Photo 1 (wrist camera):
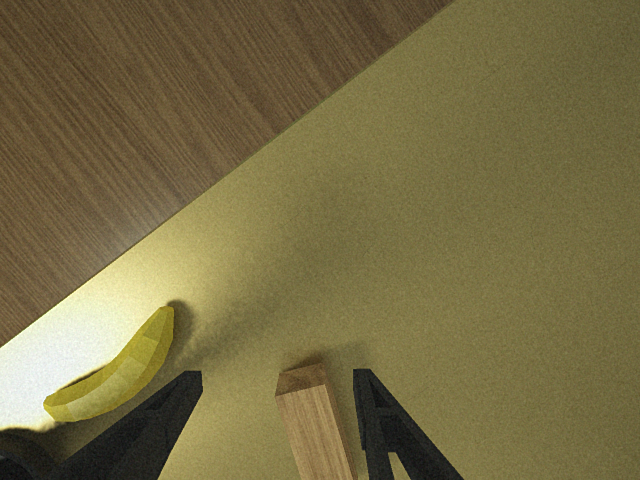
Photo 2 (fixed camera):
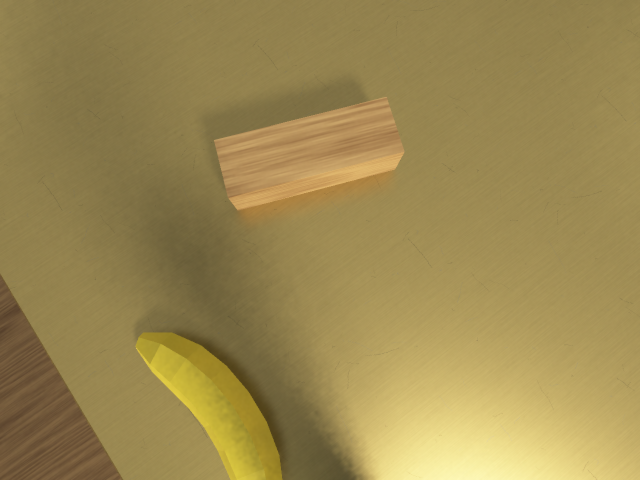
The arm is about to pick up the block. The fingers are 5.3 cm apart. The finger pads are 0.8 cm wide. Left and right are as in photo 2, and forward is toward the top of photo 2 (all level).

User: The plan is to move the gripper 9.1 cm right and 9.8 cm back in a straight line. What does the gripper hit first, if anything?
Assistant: Nothing
